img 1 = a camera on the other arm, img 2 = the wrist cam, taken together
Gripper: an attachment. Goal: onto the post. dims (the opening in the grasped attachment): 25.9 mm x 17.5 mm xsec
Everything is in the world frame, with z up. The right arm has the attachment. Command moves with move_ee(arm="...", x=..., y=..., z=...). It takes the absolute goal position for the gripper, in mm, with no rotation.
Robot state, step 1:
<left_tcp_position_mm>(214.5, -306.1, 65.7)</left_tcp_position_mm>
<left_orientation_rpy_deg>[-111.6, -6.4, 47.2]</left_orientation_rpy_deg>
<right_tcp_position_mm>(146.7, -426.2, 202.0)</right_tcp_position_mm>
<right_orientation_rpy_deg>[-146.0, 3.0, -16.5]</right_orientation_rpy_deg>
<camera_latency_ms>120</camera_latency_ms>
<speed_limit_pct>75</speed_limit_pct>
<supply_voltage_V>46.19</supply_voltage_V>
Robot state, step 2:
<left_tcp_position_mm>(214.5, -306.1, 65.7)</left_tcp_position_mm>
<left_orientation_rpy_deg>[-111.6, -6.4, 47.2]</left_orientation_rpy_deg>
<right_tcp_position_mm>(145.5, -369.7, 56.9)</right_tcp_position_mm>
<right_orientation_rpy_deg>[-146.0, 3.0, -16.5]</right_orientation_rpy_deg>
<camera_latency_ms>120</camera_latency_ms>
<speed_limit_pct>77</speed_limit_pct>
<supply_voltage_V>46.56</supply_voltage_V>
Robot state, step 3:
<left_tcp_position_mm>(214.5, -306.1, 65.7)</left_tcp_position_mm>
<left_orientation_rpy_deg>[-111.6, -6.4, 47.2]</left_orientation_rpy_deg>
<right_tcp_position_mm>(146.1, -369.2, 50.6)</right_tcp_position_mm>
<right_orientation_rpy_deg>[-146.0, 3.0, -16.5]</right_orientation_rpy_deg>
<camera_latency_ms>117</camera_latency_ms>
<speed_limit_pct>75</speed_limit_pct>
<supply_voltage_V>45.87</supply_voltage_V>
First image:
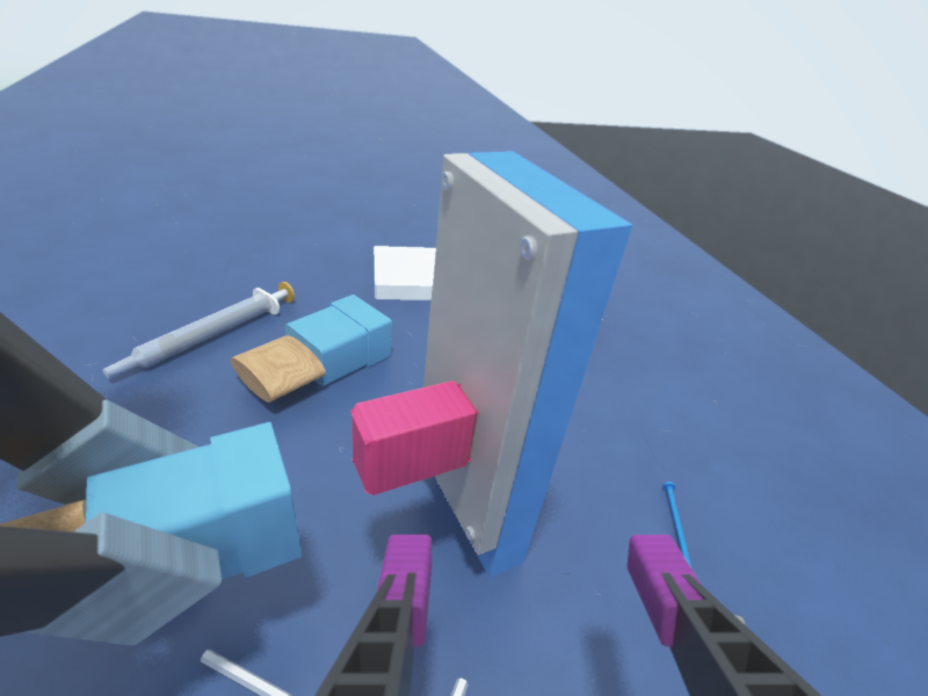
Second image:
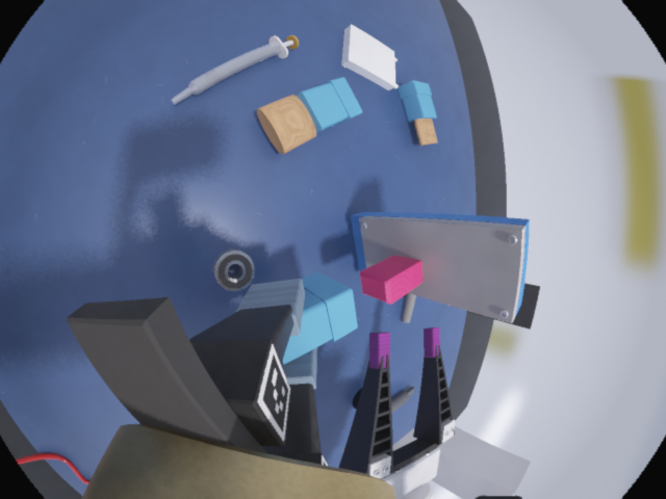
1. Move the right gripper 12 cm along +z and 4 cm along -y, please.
move_ee(arm="right", x=146.1, y=-409.2, z=170.6)
